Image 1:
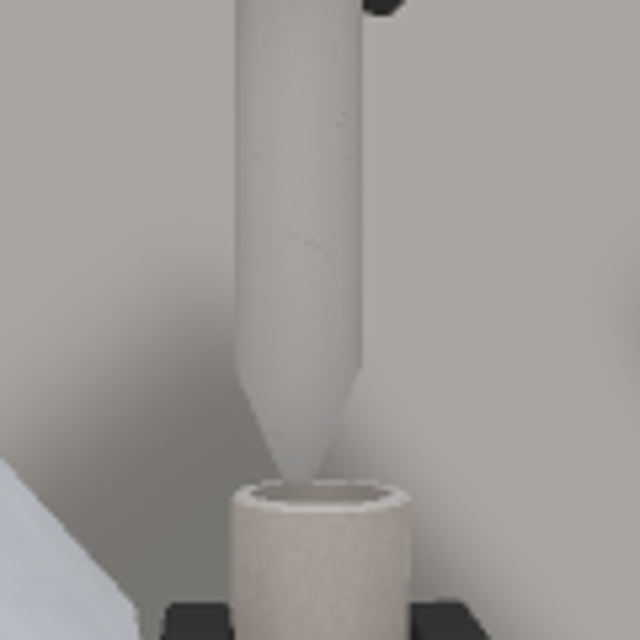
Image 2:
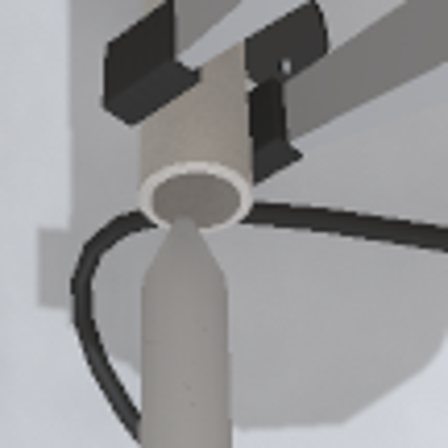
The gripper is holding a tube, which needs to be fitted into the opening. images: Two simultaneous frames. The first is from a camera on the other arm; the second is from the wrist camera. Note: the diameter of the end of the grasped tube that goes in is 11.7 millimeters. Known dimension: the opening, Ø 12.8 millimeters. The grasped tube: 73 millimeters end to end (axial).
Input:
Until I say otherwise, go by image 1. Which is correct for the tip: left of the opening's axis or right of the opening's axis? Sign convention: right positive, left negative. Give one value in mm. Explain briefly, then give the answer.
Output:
Tip at [298, 480], opening at [321, 492]
Gap along the axis ≈ 0.6 mm
Pushed straight in, it lands at [298, 486]
Its miss has a component of 22.9 px left
Scale that way ≈ 10.84 px/mm
Offset = 22.9 / 10.84 = 2.1 mm
Answer: -2.1

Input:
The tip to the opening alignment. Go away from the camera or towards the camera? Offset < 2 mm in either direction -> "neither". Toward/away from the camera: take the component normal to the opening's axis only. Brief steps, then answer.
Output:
Image 1: tip at [298, 480], opening at [321, 492]
Image 2: tip at [183, 223], opening at [196, 201]
Let g be the gap along the axis, d the offset away from image 1's camera, and s the offset to the right in image 1
s ≈ -2.1 mm
In image 1 it looks 1.2 mm out along the axis: 0.99 g + 0.16 d = 1.2
In image 2 it looks -1.8 mm across the axis (right is positive): -0.78 d - 0.63 s = -1.8
Solving: g = 0.6 mm, d = 4.0 mm
Answer: Towards

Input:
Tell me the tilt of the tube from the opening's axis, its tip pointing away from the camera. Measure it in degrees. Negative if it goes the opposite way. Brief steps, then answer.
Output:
If it were straight, the tube would be seen about 81° from end-on
It's seen about 82° from end-on
Its rear end leans 82 - 81 = 1° away from the camera, so its tip points towards the camera
Answer: -1
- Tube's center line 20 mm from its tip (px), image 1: [298, 265]
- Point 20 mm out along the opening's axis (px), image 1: [322, 272]
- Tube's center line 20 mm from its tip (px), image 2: [184, 342]
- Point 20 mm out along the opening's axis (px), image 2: [198, 321]
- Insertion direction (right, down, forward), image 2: [-0.01, -0.84, 0.55]
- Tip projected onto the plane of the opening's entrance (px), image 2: [183, 219]

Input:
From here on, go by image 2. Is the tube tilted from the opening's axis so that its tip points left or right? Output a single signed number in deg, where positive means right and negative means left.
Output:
0

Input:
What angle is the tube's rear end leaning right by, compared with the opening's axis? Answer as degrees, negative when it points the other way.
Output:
0
